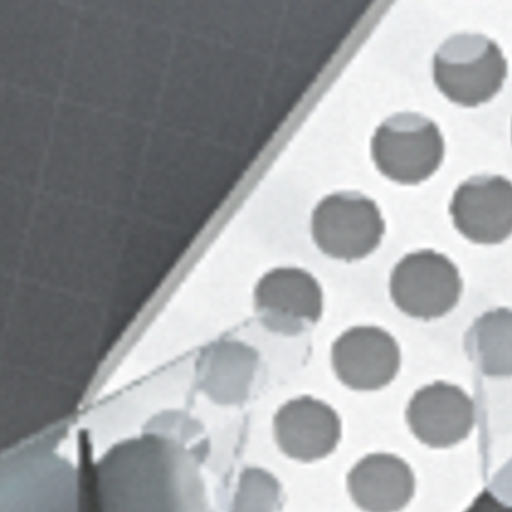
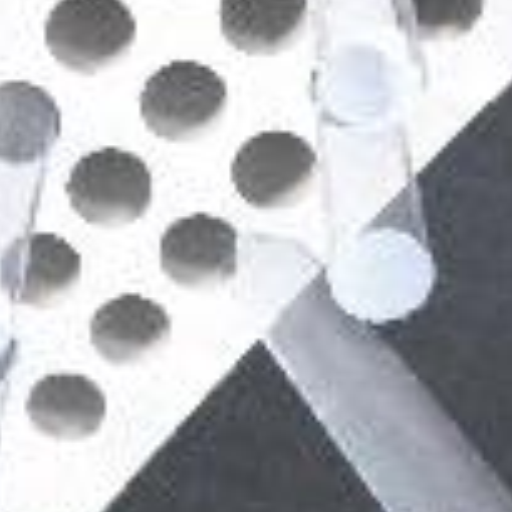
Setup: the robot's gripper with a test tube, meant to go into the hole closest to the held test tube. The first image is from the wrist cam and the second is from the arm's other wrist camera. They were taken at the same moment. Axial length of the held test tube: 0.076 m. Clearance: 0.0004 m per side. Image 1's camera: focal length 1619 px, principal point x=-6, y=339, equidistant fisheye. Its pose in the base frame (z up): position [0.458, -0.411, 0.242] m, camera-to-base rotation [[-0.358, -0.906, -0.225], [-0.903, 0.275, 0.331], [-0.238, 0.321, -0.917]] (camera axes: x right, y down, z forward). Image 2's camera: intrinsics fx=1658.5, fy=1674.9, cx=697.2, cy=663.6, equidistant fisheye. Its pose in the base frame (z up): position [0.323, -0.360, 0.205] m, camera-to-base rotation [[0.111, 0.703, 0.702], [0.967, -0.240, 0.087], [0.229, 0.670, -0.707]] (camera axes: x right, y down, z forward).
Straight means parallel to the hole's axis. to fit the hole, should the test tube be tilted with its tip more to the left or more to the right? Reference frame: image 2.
right
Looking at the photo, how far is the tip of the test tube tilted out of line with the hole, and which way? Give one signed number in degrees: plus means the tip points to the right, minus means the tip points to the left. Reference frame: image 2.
-21°
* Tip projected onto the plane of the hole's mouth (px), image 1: x=311, y=293
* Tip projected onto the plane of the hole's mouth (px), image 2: x=245, y=179
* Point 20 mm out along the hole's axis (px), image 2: x=278, y=257
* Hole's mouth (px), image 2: x=274, y=170
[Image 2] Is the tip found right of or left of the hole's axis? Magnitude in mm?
3.2 mm left
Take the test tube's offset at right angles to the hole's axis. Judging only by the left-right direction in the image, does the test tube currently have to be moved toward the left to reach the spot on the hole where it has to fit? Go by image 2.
No
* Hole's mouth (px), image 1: x=288, y=301
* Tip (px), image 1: x=305, y=327
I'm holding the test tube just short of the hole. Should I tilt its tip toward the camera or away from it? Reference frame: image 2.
Away from the camera.
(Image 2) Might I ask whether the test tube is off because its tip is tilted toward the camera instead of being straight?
Yes
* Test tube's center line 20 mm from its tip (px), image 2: x=323, y=342
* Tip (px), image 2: x=246, y=240
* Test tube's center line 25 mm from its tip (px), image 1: x=210, y=384
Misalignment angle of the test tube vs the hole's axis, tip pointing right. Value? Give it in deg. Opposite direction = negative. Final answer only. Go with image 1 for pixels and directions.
21
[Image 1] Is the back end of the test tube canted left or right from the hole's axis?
Left
